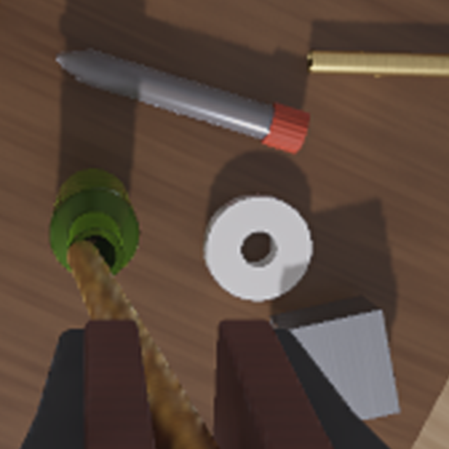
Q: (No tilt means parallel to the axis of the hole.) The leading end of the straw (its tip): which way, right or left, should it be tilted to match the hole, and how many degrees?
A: Right, 5°

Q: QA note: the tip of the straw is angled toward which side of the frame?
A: Left

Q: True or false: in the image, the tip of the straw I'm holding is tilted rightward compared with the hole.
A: False

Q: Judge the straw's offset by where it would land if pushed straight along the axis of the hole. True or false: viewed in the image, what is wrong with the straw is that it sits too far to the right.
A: False

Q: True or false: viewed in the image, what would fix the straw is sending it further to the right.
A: True
